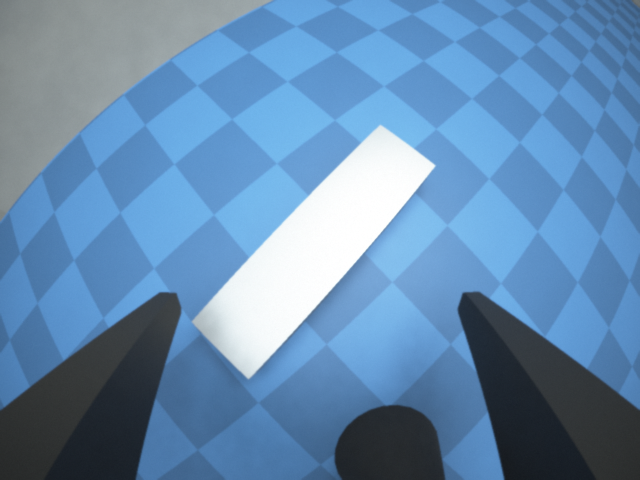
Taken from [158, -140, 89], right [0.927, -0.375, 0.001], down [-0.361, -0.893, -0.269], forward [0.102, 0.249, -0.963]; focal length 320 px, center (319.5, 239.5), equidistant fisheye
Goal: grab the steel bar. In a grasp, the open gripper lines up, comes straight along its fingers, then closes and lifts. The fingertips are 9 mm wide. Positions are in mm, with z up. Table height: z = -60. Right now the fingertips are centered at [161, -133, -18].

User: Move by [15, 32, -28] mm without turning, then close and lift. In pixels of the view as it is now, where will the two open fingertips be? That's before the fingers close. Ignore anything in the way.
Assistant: [215, 230] and [432, 230]

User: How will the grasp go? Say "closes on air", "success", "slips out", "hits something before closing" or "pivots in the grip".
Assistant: slips out

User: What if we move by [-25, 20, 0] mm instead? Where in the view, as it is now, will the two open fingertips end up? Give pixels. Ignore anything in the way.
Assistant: [113, 273] and [375, 278]

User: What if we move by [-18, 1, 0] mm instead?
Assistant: [139, 313] and [416, 319]

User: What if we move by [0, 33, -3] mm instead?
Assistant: [162, 222] and [418, 220]

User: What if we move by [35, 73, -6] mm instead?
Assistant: [219, 120] and [439, 121]

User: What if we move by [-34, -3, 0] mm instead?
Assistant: [109, 335] and [377, 350]

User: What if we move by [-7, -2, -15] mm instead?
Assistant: [181, 313] and [431, 314]

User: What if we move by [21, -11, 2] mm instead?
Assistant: [241, 311] and [517, 303]
